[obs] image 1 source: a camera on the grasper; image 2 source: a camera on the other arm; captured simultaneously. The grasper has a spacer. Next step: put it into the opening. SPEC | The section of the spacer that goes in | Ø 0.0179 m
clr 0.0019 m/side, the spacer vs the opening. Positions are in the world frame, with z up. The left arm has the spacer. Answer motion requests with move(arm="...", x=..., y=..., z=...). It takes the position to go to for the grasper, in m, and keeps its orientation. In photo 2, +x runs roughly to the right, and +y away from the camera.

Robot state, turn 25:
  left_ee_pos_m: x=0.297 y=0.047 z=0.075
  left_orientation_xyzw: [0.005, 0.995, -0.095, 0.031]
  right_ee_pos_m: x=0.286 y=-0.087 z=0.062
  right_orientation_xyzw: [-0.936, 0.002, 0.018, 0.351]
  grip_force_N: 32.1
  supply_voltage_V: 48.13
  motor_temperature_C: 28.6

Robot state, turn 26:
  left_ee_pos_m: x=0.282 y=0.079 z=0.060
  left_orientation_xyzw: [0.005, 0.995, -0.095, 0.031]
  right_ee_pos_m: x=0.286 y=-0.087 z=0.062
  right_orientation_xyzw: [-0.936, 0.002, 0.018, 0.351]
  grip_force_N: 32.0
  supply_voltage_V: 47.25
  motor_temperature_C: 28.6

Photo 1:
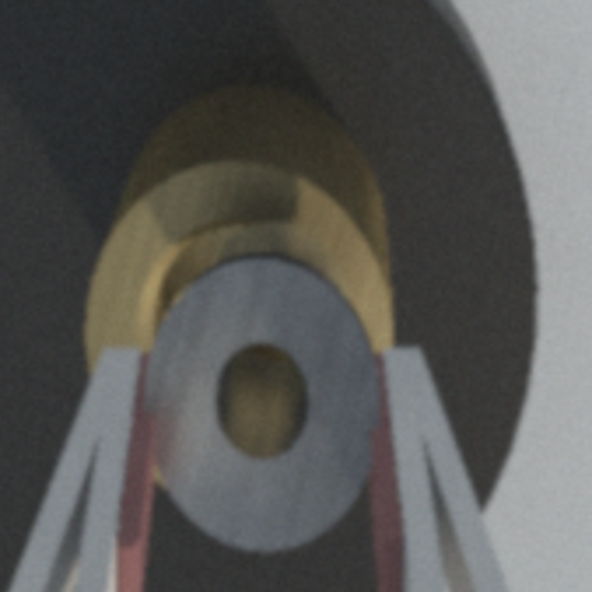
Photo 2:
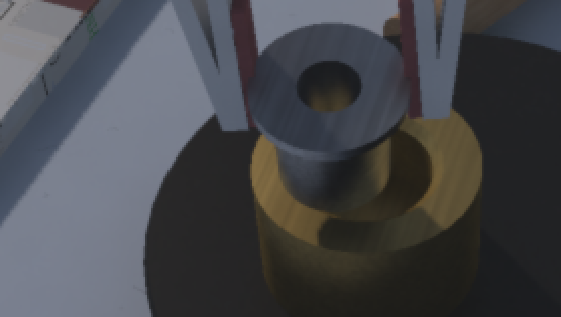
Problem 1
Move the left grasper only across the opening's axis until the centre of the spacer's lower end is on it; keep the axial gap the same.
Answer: move(arm="left", x=0.287, y=0.085, z=0.060)
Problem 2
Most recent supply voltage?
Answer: 47.25 V
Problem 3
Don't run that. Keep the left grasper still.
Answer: move(arm="left", x=0.282, y=0.079, z=0.060)
